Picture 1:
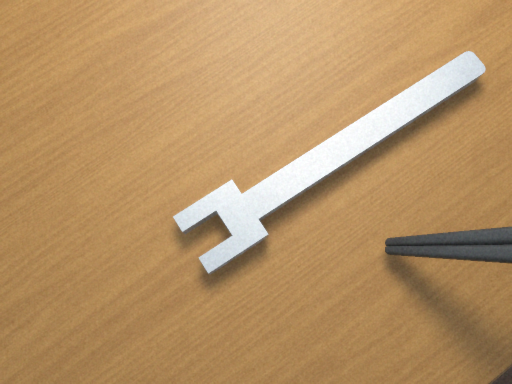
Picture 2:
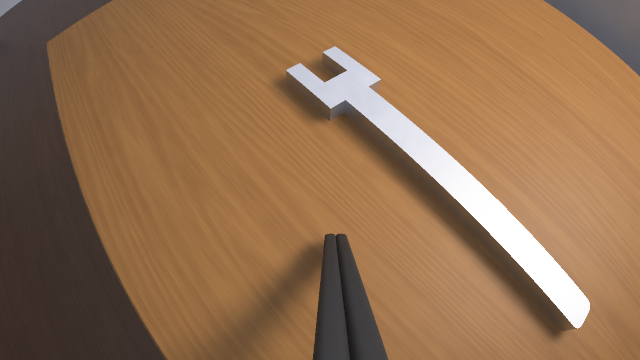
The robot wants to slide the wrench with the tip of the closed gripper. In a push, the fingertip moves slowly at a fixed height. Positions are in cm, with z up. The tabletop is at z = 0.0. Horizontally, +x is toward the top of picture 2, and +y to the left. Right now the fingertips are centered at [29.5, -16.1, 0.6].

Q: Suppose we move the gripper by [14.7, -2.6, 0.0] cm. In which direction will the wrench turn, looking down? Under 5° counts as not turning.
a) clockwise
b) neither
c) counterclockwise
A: a

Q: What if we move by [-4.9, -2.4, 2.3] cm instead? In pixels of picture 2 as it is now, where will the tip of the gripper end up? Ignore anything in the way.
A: [397, 328]

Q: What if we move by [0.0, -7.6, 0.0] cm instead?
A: [468, 234]
